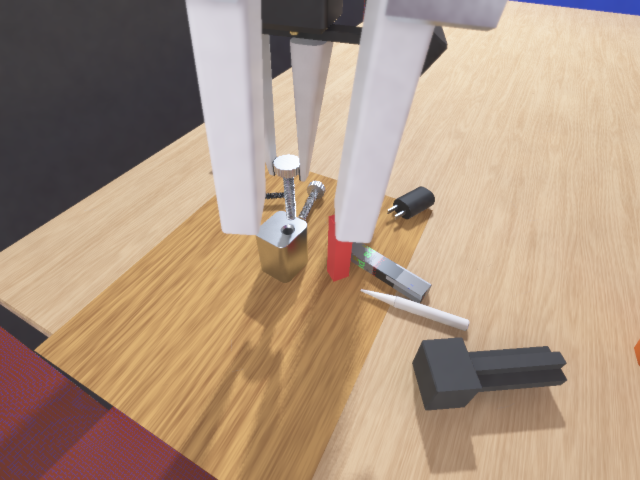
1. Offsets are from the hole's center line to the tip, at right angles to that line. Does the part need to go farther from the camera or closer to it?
Closer to the camera, by 10.1 mm.

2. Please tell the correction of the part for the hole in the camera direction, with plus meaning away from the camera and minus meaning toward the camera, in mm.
-10.1 mm

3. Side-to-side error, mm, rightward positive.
4.3 mm
